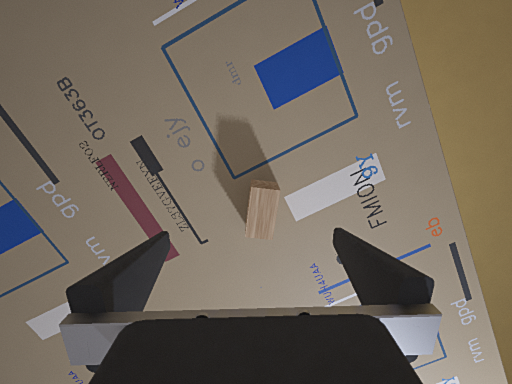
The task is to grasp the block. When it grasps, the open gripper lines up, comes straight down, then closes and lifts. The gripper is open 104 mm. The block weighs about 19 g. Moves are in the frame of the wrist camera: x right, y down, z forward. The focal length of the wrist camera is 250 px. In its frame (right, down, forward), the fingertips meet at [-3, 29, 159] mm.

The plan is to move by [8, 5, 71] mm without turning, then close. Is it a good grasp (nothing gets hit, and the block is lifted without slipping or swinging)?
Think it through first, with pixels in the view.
Open fingertips: [205, 230] and [318, 227]
Their height above the table: 19 mm
Way in: clear.
The fingers overlap it by 9 mm from their tips.
Width at the pads: 25 mm
Once gripped, the pads press on it head-on.
Weight: about 19 g
Center of mass: [261, 208], 19 mm horizontally from the middle of where it's gripped
The pads can hold that.
Answer: Yes
